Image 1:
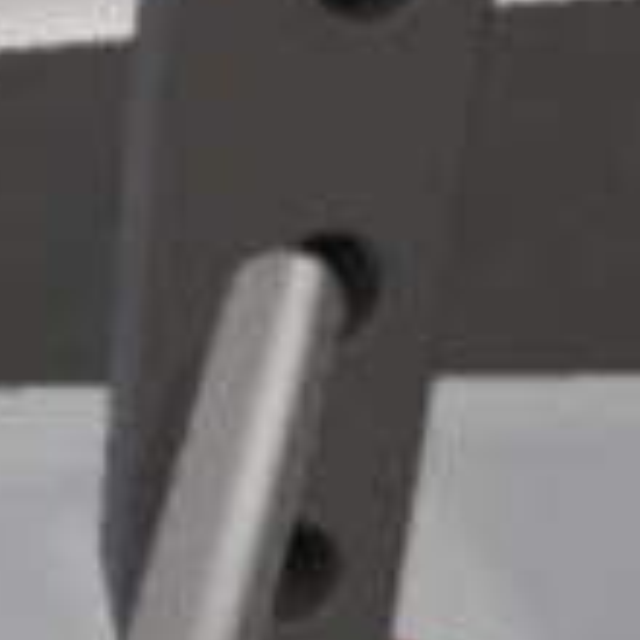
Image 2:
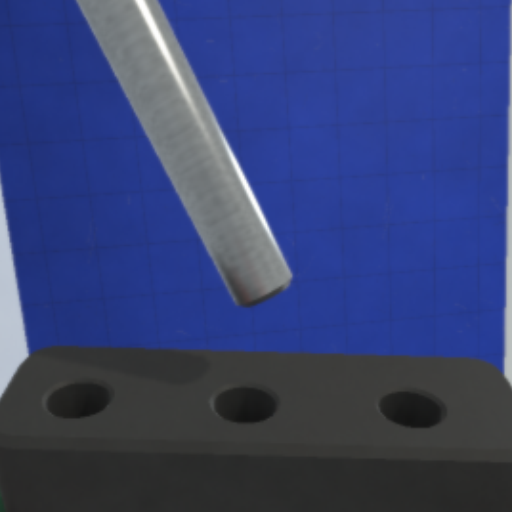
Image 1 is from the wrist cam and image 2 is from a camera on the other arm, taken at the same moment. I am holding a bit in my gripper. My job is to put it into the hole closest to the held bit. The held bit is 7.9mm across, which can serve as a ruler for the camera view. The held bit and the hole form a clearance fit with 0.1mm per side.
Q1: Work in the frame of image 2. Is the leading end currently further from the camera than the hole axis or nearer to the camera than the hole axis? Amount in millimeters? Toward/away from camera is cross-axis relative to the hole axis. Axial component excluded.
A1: further, 5 mm

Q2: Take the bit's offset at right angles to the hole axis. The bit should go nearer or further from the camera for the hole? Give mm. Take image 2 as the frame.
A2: Nearer, 5 mm.

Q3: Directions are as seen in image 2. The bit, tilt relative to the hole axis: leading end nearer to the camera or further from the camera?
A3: nearer

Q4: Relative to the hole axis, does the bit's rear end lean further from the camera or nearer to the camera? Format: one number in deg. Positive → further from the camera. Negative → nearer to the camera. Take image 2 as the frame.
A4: 16.3

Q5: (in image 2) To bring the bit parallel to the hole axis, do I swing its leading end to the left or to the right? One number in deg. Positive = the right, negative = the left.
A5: -29.3

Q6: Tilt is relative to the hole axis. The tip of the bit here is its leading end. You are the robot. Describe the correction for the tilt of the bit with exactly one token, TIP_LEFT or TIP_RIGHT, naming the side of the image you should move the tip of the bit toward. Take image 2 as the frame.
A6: TIP_LEFT
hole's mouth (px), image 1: [328, 292]
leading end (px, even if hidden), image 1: [287, 294]
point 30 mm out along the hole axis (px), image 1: [409, 400]
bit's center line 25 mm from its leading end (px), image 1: [212, 571]
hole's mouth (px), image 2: [245, 401]
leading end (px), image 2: [266, 295]
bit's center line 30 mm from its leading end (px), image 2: [146, 58]
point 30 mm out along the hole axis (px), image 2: [252, 163]
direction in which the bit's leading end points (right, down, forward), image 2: [0.46, 0.85, 0.27]
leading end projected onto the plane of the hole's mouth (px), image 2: [262, 379]
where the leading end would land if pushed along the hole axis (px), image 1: [262, 256]
